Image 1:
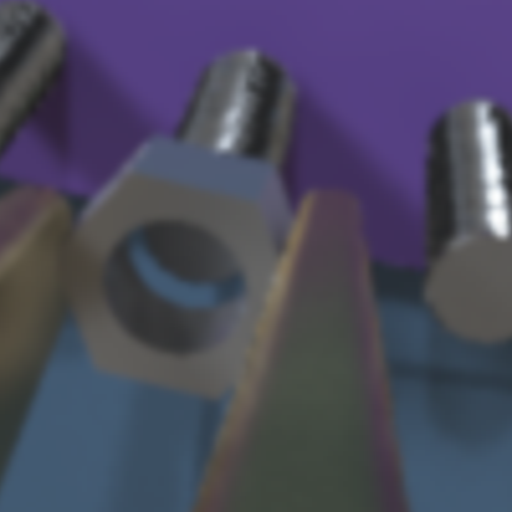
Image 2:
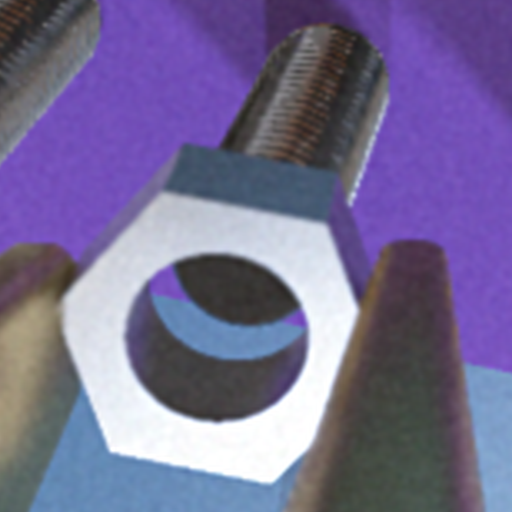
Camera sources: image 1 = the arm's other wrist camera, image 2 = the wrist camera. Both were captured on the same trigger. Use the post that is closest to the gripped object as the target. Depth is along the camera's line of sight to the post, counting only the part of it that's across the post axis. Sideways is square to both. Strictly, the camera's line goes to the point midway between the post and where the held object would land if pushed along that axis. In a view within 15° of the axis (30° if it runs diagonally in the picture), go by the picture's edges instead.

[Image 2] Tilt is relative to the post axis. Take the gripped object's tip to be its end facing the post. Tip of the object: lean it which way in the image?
Right
